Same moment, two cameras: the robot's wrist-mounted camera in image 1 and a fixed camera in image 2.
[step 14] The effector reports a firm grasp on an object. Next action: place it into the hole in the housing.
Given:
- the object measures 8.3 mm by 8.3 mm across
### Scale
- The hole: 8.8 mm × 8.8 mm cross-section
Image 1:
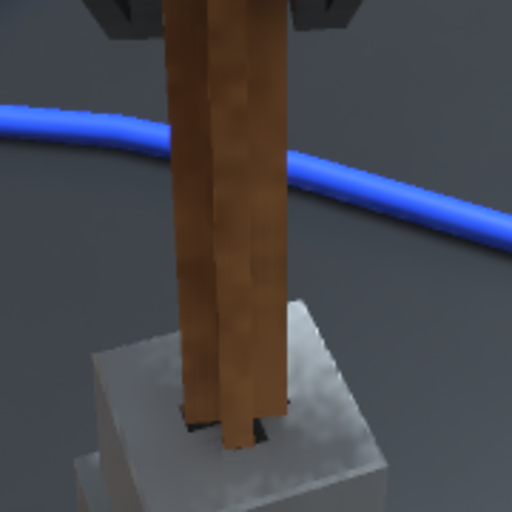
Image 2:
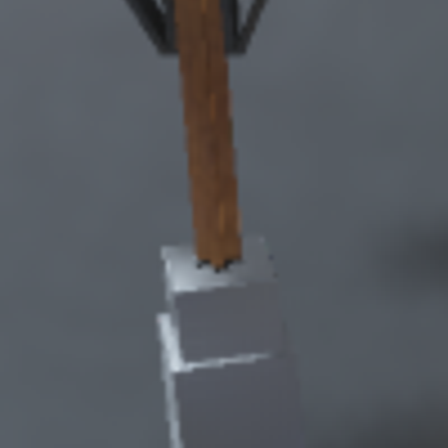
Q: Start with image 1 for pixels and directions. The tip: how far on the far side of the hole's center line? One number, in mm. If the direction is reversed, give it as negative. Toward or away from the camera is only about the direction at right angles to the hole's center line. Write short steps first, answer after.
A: Image 1: tip at (235,412), hole at (234,404)
Image 2: tip at (219,258), hole at (218,261)
Let g be the gap along the axis, d the offset away from image 1's camera, and s the offset to the right in image 1
s ≈ 0.1 mm
In image 1 it looks -0.6 mm out along the axis: 0.65 g + 0.76 d = -0.6
In image 2 it looks 0.7 mm out along the axis: 0.9 g - 0.43 d + 0.1 s = 0.7
Solving: g = 0.3 mm, d = -1.0 mm
=> -1.0

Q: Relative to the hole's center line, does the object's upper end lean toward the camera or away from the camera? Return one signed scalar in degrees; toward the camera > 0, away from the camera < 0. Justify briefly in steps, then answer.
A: If it were straight, the object would be seen about 41° from end-on
It's seen about 42° from end-on
Its upper end leans 42 - 41 = 1° away from the camera, so its tip points toward the camera
=> -1

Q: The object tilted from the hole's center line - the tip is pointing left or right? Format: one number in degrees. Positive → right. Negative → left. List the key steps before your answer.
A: Tip at (235,412)
30 mm back along its center line: (227,116)
If it were straight, that would be at (235,122)
The difference has a component of 8.5 px left
At about 14.16 px/mm, that's 8.5 / 14.16 = 0.6 mm
Its upper end leans asin(0.6 / 30) = 1° that way, so its tip points right
=> 1

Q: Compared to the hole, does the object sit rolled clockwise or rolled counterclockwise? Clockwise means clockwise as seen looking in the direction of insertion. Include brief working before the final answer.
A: Across its tip, its midline runs from (190,415) to (279,408)
Matched to the hole, that would run from (192,424) to (277,400)
So it's rolled about 15° clockwise
=> clockwise

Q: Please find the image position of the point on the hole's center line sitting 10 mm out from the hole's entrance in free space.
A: (234,317)

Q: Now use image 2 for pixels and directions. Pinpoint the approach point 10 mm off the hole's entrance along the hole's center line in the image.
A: (214,213)

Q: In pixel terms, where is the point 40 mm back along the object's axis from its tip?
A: (203,60)

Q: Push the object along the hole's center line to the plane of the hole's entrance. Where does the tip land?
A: (219,259)

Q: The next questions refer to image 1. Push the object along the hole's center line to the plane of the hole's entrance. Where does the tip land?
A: (235,414)

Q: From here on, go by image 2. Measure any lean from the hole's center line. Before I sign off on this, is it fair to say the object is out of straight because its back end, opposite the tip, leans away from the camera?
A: No
